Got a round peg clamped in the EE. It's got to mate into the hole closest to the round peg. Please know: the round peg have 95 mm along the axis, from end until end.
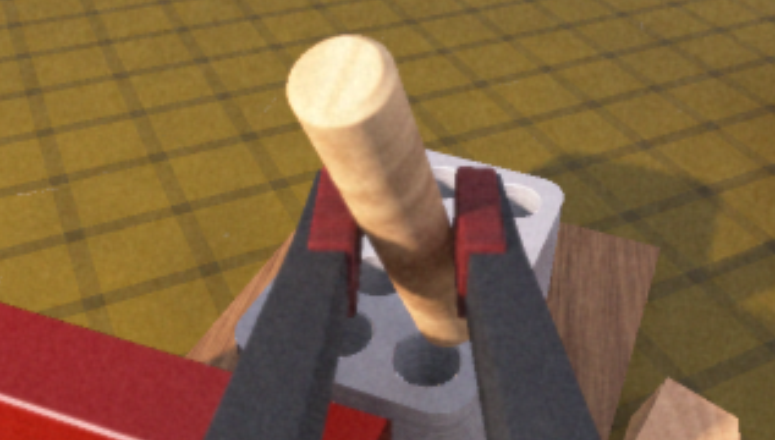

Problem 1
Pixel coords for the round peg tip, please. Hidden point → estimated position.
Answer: (450, 318)
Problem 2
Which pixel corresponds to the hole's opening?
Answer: (426, 358)
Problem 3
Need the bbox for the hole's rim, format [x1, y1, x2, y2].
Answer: [392, 334, 460, 385]
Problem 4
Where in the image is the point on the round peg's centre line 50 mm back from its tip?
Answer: (406, 223)
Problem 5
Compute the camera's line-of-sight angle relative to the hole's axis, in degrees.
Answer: 42.4°
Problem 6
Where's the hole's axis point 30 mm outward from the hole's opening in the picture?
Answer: (430, 265)
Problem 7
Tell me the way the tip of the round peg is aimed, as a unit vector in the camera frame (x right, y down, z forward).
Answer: [0.17, 0.44, 0.88]
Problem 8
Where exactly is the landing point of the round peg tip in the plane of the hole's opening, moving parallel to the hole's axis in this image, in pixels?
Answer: (448, 350)
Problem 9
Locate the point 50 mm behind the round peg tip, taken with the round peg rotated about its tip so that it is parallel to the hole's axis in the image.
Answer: (461, 137)
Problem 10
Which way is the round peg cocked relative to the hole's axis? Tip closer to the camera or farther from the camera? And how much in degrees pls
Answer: Farther, 25.3°
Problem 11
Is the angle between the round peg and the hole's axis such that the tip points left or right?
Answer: Right
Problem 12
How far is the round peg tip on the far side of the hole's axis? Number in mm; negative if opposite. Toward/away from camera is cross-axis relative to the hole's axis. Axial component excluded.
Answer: +3.1
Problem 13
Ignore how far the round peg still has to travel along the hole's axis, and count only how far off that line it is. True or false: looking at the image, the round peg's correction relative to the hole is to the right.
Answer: False
